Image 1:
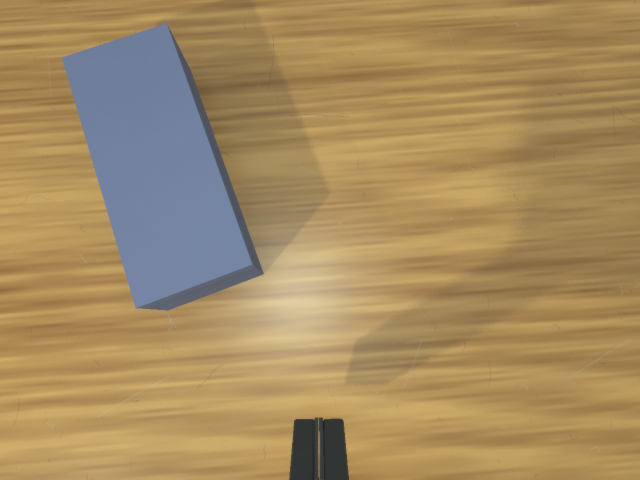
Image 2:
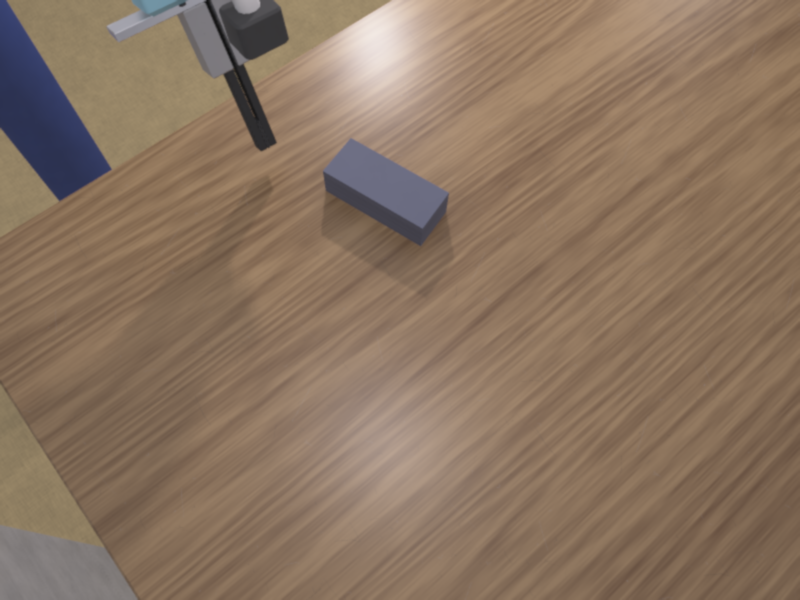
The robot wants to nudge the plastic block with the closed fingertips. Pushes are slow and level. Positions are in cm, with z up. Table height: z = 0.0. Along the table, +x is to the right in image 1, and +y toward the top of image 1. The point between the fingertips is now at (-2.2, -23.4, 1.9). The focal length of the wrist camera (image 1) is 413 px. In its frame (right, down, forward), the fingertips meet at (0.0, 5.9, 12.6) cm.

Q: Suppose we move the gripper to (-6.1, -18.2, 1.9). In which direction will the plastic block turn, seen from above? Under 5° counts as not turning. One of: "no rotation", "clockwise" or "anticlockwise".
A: no rotation

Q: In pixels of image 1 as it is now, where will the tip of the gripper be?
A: (201, 261)

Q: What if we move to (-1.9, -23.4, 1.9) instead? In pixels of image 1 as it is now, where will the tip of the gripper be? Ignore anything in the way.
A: (328, 433)

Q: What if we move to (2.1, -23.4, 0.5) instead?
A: (447, 421)
